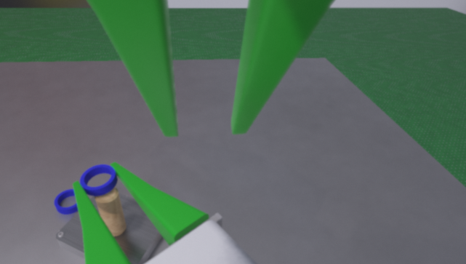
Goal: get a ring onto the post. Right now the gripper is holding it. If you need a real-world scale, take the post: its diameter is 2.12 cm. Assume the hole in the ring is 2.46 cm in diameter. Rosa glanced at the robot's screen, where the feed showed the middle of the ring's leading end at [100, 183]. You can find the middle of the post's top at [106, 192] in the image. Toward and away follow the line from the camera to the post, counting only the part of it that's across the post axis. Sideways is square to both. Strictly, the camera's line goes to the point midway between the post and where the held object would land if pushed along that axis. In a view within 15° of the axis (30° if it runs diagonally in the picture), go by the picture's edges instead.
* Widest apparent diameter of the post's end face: 20 px
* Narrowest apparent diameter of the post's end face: 13 px
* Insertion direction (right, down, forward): [-0.02, 0.76, 0.65]
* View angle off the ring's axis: 47°
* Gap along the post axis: 3 mm
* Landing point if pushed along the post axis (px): [101, 185]
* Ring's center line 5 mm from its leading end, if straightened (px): [99, 179]

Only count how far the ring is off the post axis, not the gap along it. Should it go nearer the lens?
Yes
